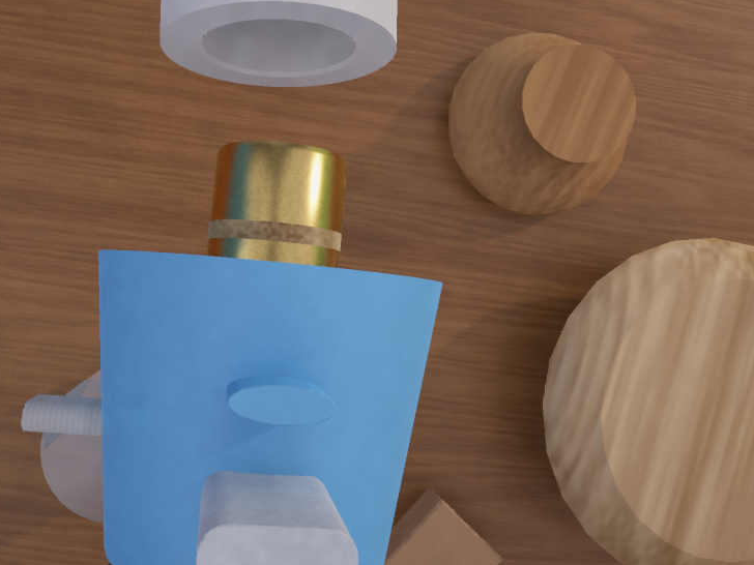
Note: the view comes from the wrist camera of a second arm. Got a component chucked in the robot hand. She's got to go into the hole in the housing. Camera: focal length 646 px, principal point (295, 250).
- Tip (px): (282, 156)
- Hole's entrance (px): (278, 51)
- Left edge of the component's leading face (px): (221, 150)
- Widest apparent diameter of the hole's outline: 153 px
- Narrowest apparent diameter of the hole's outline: 55 px
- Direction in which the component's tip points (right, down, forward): [0.09, -0.99, 0.06]
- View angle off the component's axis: 78 degrees
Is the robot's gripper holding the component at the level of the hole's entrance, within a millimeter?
No
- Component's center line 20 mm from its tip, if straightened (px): (279, 331)
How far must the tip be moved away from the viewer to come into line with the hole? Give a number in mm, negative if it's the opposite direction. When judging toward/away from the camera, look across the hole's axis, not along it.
-2.4
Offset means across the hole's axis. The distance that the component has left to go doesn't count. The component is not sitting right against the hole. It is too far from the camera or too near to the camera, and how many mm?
Too far from the camera, by 2.4 mm.
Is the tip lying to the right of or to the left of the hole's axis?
Right
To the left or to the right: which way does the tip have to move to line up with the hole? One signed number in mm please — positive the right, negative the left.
-0.7
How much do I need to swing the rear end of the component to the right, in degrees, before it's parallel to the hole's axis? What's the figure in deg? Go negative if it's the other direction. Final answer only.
4
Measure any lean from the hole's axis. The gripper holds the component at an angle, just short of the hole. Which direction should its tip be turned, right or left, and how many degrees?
Left, 4 degrees
